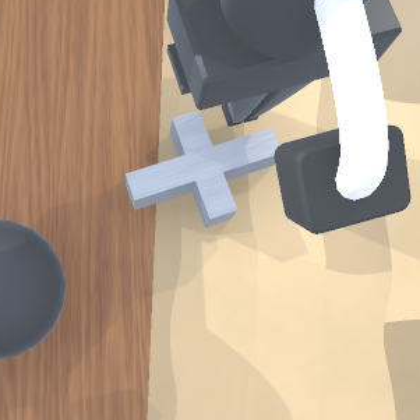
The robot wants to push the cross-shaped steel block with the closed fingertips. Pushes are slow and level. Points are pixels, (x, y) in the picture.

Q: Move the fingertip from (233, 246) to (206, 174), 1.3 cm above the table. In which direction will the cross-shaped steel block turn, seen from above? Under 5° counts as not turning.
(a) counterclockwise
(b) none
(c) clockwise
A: b
